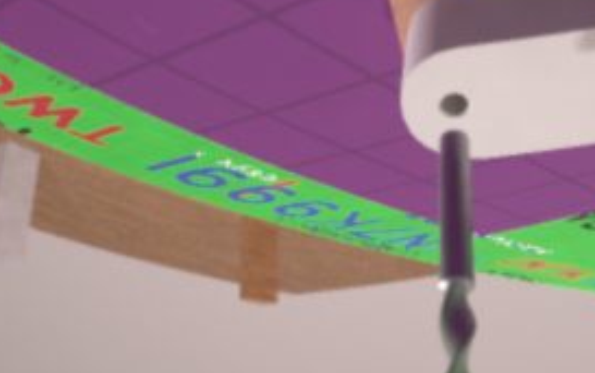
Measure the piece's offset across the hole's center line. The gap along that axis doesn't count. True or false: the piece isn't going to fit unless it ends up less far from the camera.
False
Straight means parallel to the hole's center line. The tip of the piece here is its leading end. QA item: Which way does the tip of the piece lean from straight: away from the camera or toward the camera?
The tip leans 2° toward the camera.
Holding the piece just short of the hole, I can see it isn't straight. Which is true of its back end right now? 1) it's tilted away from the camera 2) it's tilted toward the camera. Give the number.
1
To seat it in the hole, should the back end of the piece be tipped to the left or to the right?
left
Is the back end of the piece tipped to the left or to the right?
right
